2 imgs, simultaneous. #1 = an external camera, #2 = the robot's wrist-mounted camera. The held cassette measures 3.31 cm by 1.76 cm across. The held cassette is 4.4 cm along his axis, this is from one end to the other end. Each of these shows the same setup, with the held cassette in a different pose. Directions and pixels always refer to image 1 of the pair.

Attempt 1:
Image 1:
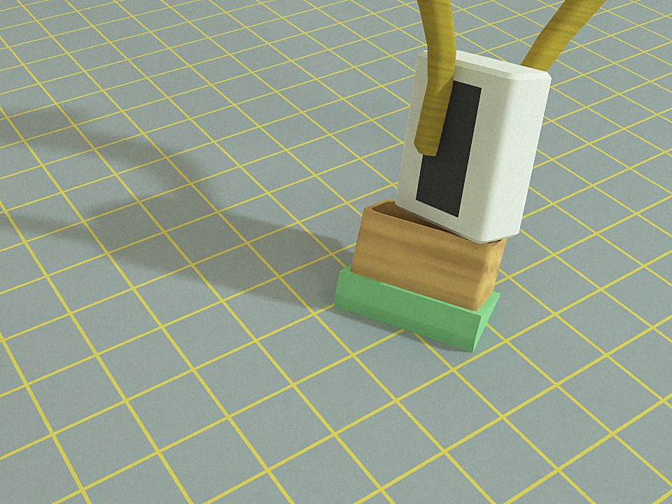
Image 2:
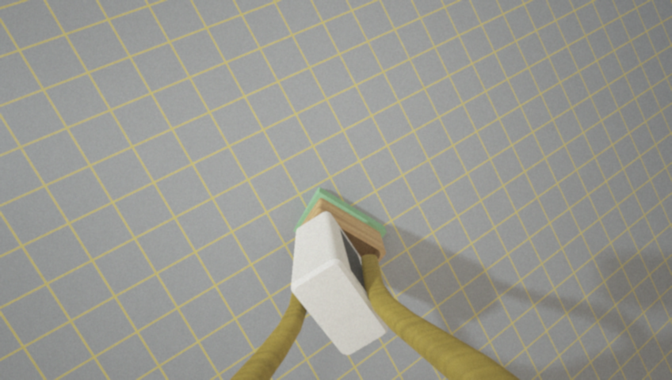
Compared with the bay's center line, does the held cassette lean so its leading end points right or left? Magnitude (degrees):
right, 4°

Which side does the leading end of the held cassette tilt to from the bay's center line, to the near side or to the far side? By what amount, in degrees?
far side, 6°

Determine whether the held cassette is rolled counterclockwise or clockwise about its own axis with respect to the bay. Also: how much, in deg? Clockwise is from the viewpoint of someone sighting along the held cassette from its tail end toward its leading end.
clockwise, 25°

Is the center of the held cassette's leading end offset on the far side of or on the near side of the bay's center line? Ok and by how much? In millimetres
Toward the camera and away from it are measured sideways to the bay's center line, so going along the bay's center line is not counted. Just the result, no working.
near side, 0.5 mm

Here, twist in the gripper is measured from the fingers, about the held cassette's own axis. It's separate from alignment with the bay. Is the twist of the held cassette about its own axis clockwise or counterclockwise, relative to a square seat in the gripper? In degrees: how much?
counterclockwise, 15°

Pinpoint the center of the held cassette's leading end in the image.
(454, 221)

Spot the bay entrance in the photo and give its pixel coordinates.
(437, 221)

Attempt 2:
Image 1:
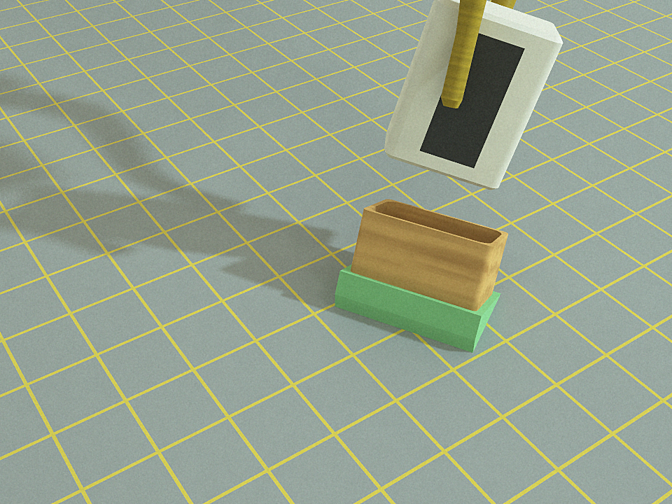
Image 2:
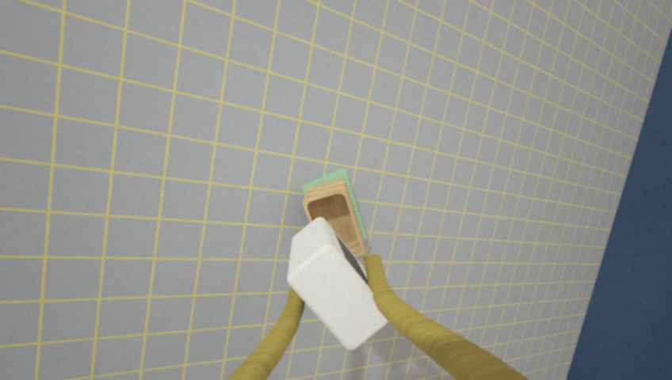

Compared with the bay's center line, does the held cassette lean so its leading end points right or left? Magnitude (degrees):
left, 8°

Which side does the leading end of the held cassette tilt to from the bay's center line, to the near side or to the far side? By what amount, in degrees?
far side, 12°

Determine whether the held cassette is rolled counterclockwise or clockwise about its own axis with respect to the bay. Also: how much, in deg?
counterclockwise, 20°

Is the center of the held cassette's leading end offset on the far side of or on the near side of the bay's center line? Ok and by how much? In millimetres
far side, 5.2 mm

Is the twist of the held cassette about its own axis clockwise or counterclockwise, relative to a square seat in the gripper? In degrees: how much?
counterclockwise, 21°

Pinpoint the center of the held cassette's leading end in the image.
(439, 163)

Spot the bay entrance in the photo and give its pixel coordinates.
(437, 221)

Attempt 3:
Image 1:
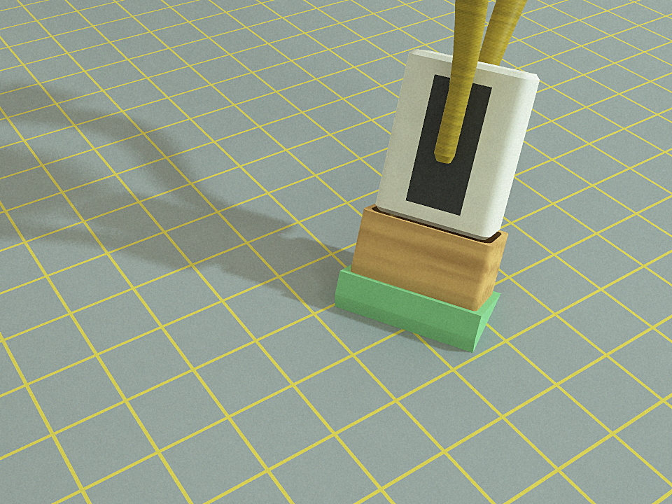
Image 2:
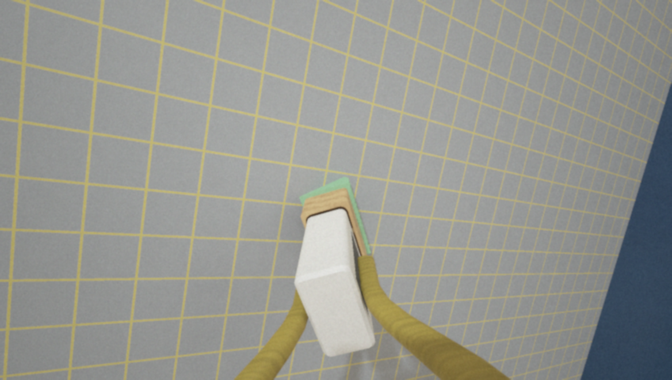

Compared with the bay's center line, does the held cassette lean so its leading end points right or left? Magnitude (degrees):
0°

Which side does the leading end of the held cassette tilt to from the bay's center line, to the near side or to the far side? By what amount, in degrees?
0°

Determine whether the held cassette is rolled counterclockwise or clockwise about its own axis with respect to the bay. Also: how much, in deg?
0°

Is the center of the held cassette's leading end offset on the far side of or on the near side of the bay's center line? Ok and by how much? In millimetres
0.0 mm

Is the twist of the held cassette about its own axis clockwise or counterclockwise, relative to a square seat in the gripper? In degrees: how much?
0°

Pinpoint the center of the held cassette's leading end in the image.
(437, 220)

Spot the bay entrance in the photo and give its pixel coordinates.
(437, 221)

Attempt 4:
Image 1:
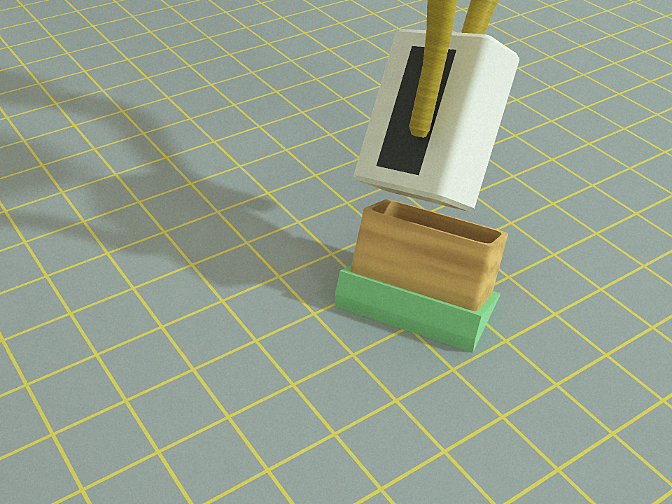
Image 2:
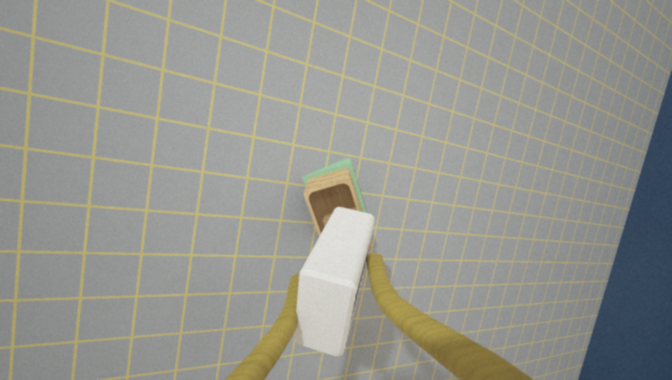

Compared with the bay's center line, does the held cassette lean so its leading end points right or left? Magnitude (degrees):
left, 3°

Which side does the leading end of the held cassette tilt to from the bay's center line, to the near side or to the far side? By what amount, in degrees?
near side, 14°

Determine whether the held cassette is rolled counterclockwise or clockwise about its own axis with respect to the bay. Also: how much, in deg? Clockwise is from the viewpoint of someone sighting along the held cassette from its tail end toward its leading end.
clockwise, 25°

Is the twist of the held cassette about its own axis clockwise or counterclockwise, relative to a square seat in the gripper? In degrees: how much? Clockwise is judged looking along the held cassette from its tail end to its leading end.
clockwise, 25°

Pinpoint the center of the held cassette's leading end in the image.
(411, 195)

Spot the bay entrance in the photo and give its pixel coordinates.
(437, 221)

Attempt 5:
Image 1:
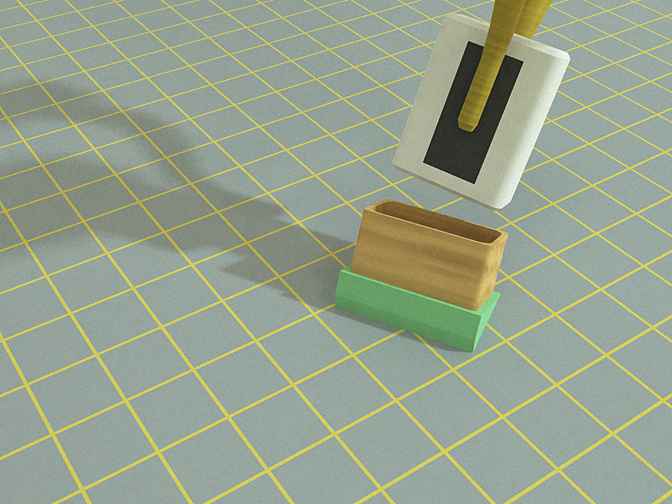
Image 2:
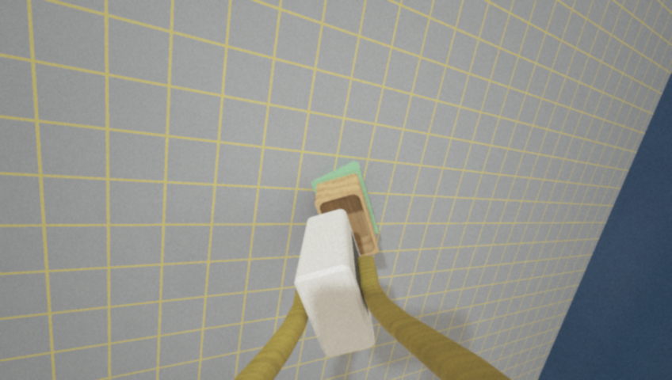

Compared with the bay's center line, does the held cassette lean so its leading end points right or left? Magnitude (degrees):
left, 7°

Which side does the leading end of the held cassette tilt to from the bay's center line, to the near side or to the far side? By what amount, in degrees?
far side, 3°

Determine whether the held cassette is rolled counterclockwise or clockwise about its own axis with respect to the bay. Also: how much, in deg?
0°

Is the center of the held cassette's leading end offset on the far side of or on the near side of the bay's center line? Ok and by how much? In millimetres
far side, 6.1 mm

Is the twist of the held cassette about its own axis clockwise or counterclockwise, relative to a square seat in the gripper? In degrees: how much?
0°

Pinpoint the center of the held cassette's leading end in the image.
(450, 185)

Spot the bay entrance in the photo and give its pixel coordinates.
(437, 221)
